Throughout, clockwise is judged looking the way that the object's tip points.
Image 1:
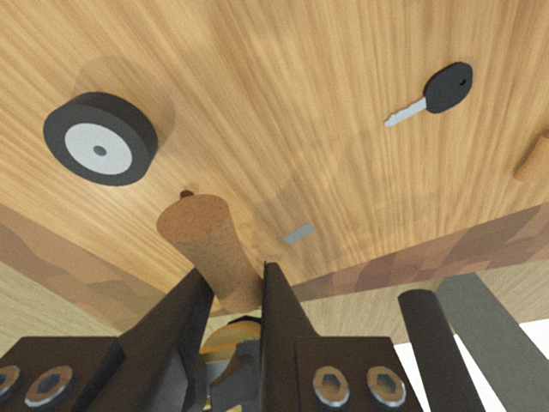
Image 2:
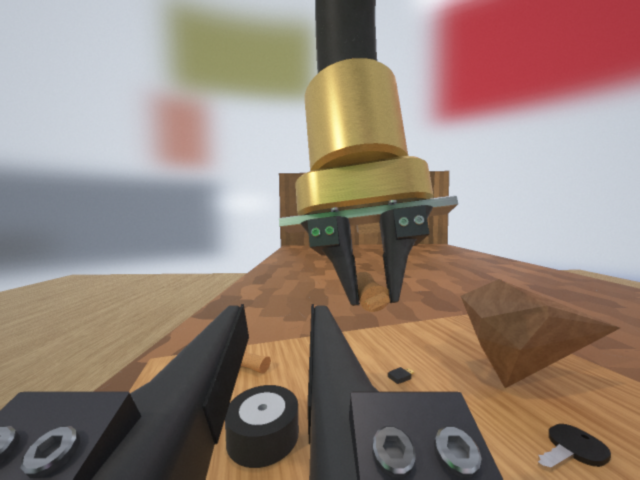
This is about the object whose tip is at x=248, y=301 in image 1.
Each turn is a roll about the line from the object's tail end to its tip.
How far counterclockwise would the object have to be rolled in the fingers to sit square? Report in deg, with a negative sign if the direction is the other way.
16
